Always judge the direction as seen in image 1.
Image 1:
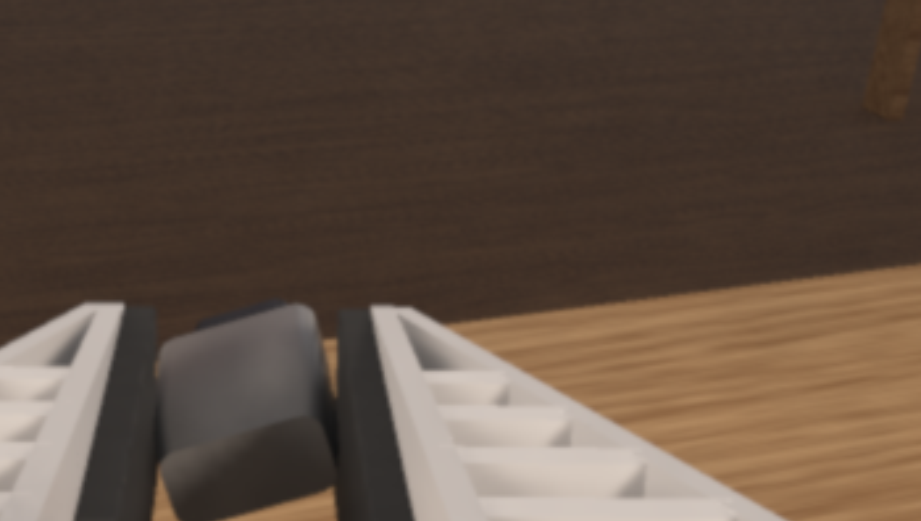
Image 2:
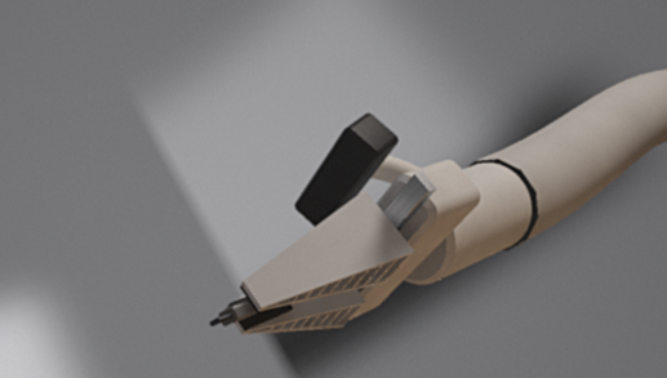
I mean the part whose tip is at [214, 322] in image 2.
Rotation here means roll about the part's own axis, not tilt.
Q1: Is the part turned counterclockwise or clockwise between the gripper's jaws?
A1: Counterclockwise
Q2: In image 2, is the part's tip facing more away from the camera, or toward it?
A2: Toward
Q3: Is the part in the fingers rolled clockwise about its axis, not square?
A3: No
